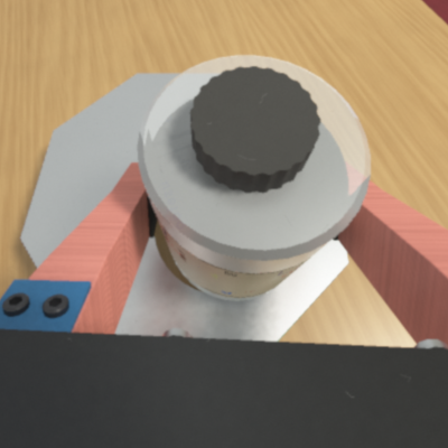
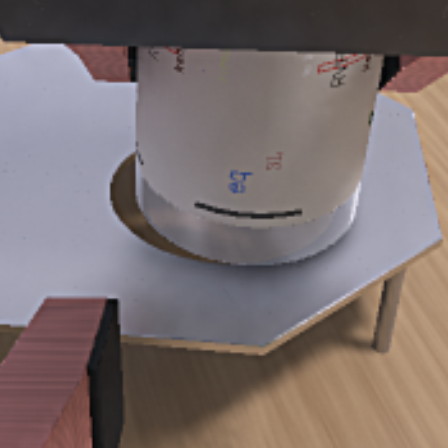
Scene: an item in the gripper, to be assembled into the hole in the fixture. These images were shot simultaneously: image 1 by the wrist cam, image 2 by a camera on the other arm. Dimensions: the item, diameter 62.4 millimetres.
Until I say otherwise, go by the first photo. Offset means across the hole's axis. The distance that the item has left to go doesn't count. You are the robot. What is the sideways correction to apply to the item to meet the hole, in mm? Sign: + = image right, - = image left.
-6.9 mm
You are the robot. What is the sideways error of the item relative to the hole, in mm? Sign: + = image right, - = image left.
+6.9 mm
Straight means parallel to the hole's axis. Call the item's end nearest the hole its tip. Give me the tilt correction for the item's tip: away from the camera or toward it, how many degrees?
Toward the camera, 3°
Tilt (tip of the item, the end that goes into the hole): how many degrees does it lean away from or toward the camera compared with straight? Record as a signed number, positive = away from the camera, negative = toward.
3°
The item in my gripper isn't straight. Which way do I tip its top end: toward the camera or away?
Away from the camera.
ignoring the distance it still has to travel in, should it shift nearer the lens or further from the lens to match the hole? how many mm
further from the lens, 3.0 mm
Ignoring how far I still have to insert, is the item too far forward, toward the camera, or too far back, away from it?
It's too far forward.
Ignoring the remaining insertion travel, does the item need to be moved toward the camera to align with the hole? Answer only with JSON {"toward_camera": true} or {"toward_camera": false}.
{"toward_camera": false}
